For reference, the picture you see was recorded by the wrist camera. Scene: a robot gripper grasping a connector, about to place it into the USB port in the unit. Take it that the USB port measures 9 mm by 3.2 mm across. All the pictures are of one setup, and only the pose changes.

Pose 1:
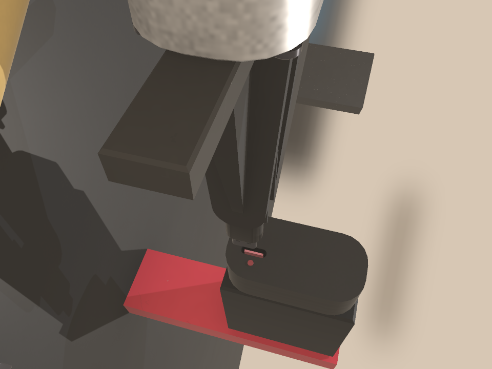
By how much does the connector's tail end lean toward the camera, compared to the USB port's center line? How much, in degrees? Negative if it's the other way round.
-5.4
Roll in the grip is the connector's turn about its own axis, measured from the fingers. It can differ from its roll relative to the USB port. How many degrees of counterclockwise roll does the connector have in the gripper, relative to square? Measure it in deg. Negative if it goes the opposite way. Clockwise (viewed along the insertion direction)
0.0
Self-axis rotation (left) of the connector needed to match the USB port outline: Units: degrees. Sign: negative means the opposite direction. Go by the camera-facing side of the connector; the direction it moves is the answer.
0.0
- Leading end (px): (244, 243)
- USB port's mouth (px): (253, 251)

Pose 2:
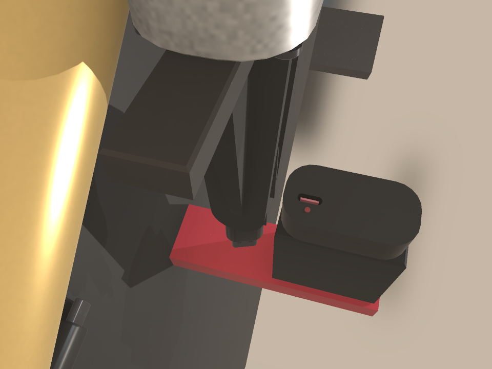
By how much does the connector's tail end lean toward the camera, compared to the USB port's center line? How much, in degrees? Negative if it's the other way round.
-9.8
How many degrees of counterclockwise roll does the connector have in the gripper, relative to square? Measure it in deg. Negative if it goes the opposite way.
21.6
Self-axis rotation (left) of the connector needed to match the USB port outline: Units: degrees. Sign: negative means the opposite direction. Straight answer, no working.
21.6
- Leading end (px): (244, 243)
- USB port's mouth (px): (309, 199)

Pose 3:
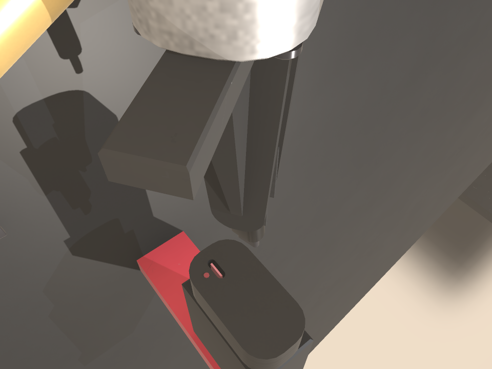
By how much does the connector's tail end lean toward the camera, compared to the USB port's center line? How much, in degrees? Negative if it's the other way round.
2.4
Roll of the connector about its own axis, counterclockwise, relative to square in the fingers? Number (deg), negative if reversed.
-21.9
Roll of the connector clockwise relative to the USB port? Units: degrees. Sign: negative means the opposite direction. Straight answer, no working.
-14.3
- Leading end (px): (248, 239)
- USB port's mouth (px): (216, 268)
